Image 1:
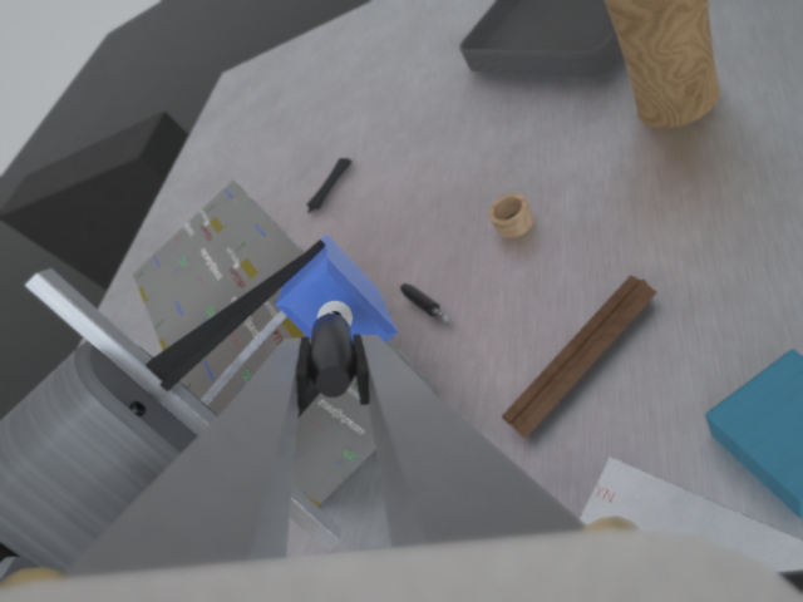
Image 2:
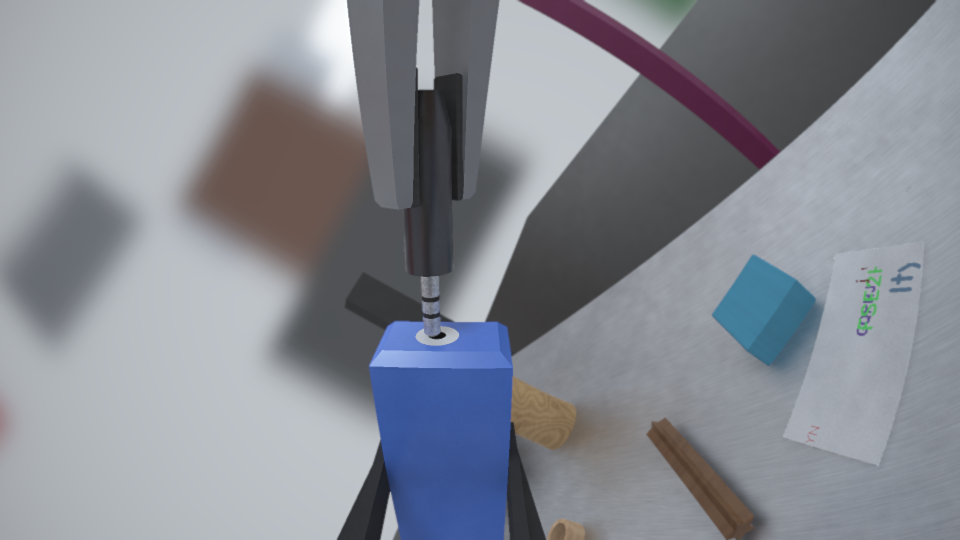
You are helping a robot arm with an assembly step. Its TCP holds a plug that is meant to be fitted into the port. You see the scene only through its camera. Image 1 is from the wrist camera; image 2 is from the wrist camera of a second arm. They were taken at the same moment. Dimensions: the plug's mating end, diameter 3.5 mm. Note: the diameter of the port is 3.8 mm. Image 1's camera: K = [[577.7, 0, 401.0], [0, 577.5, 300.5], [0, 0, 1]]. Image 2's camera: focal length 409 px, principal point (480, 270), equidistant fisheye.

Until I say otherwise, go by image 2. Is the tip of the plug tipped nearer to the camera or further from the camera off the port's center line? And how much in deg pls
0.0°
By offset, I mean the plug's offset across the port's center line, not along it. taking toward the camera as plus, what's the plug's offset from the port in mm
+0.7 mm
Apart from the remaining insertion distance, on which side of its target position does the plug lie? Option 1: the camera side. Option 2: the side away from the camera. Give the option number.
1
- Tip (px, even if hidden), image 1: (330, 318)
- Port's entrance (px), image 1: (335, 317)
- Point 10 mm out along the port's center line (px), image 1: (335, 327)
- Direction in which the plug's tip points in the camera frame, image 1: [-0.13, -0.21, 0.97]
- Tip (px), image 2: (432, 333)
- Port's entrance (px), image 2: (437, 335)
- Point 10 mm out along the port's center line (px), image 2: (435, 290)
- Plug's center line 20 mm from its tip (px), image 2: (428, 239)
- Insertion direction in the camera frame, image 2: [0.00, 0.95, 0.30]
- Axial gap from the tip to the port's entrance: 0.8 mm
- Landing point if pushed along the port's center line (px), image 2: (432, 337)
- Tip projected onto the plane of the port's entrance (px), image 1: (330, 317)
